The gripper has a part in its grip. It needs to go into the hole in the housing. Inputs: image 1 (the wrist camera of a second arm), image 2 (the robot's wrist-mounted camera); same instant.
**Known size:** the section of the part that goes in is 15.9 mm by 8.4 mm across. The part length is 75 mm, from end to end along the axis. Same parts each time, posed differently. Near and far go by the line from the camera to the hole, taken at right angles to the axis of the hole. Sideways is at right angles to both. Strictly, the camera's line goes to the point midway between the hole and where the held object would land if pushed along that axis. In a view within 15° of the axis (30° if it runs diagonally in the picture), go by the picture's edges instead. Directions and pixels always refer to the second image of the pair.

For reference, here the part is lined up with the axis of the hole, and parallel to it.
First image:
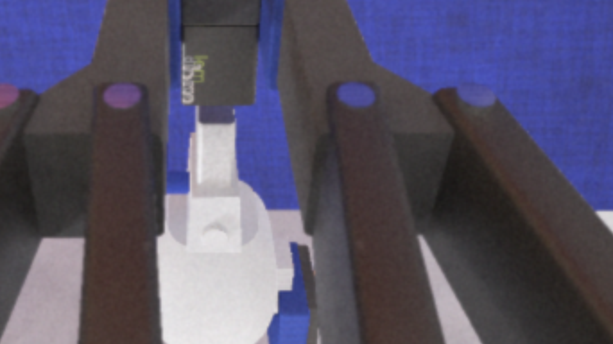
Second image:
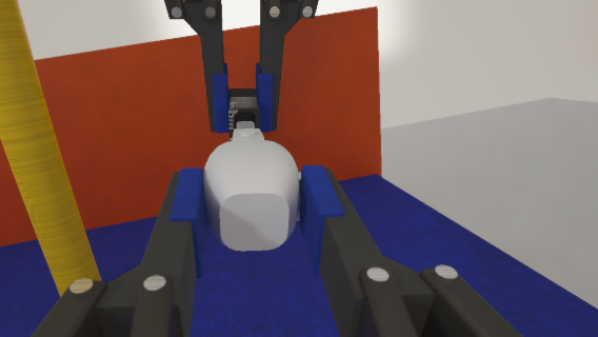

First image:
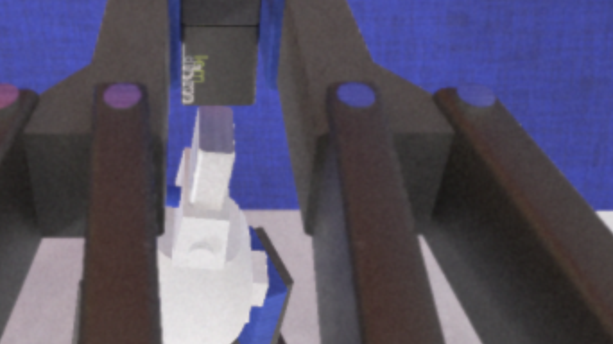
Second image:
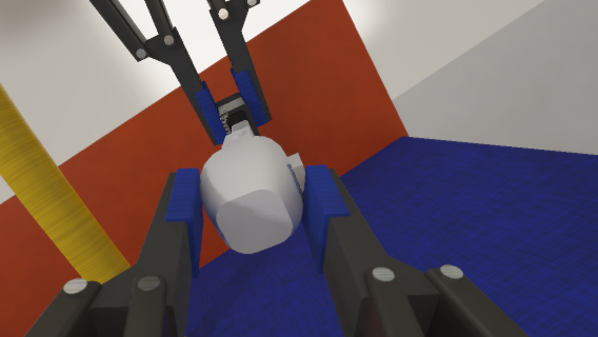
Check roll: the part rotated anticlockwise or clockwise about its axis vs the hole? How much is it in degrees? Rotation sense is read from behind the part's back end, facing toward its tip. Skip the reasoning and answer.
1° anticlockwise

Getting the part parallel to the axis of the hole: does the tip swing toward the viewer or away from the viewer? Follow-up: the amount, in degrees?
4° away

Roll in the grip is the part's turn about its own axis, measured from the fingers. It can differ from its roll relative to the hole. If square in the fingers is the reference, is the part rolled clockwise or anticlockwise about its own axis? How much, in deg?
23° anticlockwise

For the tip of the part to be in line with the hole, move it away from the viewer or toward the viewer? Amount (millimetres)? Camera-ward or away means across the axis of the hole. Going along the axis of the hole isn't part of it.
0 mm

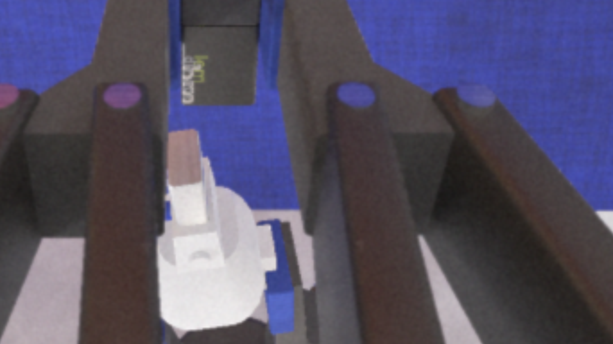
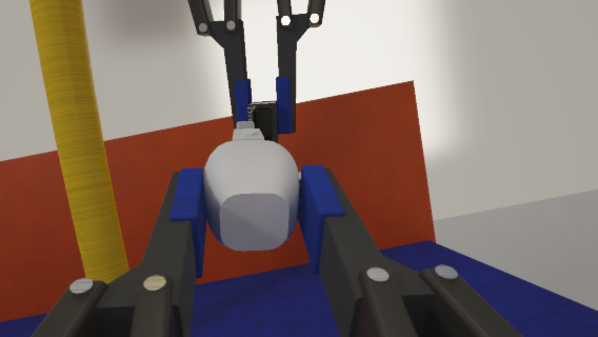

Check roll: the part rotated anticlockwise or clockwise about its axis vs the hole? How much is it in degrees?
4° clockwise

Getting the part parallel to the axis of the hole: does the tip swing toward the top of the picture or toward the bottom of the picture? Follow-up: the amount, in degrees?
14° down

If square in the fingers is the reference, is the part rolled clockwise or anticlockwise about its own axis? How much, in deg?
0°

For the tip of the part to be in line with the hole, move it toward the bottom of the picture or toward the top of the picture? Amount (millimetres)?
3 mm up

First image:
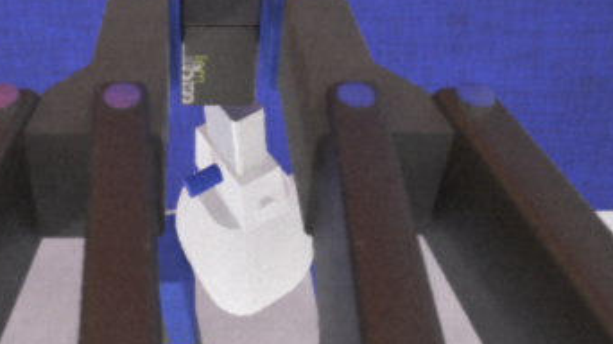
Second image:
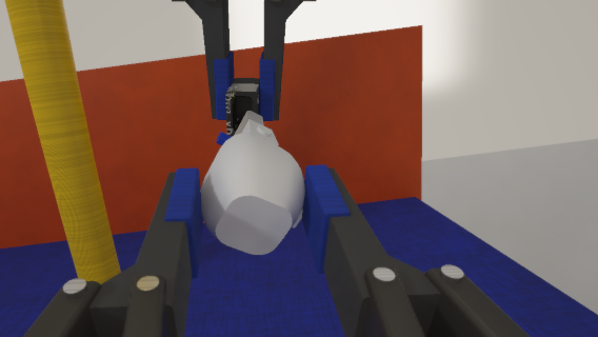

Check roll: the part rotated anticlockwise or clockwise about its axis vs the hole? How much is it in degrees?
28° clockwise

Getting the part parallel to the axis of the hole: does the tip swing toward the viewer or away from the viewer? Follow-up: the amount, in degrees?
6° away

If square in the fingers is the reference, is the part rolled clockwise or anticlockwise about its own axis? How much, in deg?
27° clockwise

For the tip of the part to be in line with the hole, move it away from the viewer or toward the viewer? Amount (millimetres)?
2 mm toward

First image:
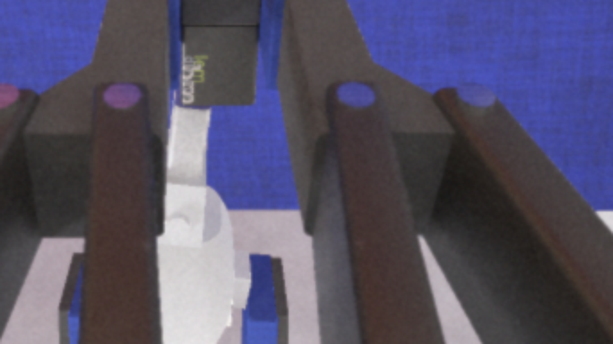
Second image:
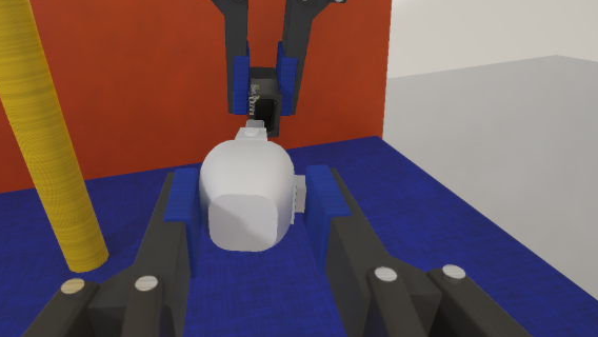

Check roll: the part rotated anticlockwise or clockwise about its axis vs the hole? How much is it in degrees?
2° anticlockwise

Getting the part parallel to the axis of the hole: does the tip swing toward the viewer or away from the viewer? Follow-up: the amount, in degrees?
8° toward

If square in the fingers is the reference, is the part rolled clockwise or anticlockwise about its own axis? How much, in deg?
0°

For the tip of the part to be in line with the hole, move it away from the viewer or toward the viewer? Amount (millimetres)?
4 mm toward
